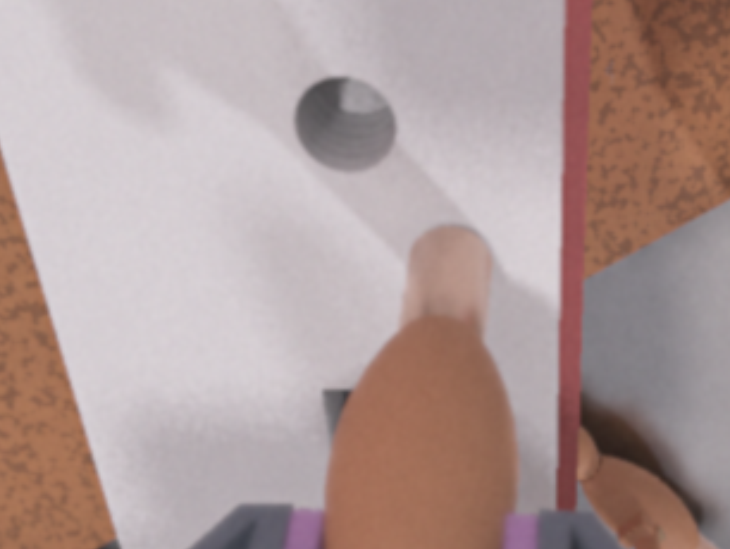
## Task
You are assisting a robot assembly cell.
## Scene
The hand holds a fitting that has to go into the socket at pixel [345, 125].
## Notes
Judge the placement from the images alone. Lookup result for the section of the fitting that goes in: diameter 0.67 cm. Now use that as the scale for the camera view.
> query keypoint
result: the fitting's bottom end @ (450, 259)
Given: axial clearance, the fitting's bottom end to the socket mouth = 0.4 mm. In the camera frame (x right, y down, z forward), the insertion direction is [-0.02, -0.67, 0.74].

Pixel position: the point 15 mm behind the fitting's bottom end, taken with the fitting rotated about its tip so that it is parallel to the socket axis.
(443, 369)
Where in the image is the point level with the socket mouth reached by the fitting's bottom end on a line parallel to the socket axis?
(451, 256)
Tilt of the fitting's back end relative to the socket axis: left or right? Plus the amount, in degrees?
2 degrees left
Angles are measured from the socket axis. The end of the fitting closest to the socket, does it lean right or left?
It leans right.
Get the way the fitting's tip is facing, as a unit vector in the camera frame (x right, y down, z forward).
[0.02, -0.73, 0.68]
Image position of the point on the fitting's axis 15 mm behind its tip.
(435, 384)
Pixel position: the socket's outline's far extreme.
(341, 172)
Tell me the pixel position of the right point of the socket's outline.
(396, 134)
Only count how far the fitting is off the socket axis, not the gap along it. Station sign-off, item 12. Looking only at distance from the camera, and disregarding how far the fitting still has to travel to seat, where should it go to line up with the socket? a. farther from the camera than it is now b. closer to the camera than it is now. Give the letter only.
b
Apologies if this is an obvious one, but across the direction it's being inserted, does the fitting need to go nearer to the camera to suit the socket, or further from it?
nearer
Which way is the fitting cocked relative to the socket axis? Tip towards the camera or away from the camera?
Towards
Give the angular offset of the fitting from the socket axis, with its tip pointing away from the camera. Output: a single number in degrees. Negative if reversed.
-6
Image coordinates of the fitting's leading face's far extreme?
(445, 292)
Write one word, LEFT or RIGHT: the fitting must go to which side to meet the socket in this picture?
LEFT
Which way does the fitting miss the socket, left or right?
right
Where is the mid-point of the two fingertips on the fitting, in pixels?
(418, 529)
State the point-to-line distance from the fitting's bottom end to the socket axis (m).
0.0134
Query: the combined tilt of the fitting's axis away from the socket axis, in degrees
6
